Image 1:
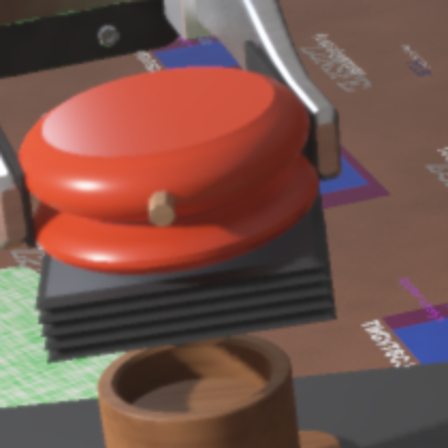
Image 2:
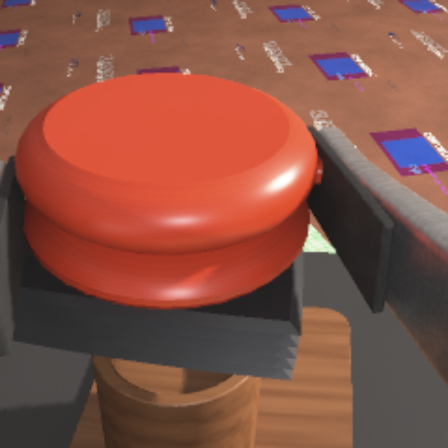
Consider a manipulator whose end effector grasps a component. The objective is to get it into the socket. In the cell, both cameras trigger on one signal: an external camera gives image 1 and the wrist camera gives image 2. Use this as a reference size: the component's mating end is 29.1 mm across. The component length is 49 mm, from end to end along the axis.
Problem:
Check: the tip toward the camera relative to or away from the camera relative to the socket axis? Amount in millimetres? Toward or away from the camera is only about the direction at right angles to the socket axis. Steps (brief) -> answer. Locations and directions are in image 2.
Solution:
Image 2: tip at (164, 314), socket at (177, 339)
Image 1: tip at (200, 330), socket at (194, 373)
Let g be the gap along the axis, d the offset away from image 2's camera, and s the offset to the right in image 2
s ≈ -2.7 mm
In image 2 it looks 5.8 mm out along the axis: 0.71 g + 0.7 d + 0.01 s = 5.8
In image 1 it looks 8.6 mm out along the axis: 0.9 g - 0.44 d - 0.06 s = 8.6
Solving: g = 9.0 mm, d = -0.8 mm
=> 0.8 mm toward
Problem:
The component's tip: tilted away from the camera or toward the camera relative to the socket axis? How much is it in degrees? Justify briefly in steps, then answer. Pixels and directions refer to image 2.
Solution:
Tip at (164, 314)
30 mm back along its center line: (166, 204)
If it were straight, that would be at (157, 204)
The difference has a component of 0.1 px toward the camera
At about 2.74 px/mm, that's 0.1 / 2.74 = 0.0 mm
Its back end leans asin(0.0 / 30) = 0° that way
=> 0°
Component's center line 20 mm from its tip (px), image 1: (183, 242)
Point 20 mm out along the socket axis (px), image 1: (182, 286)
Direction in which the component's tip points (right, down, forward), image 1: [0.13, 0.88, 0.46]
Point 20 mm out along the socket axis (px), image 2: (174, 274)
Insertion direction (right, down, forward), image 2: [0.11, 0.90, 0.42]
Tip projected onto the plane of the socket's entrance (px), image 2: (165, 342)
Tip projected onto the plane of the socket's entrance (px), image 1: (205, 369)
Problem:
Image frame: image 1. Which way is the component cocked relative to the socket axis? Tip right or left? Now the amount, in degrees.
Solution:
3° right
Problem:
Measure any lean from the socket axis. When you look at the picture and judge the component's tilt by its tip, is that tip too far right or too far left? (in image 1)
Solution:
The tip is too far right.
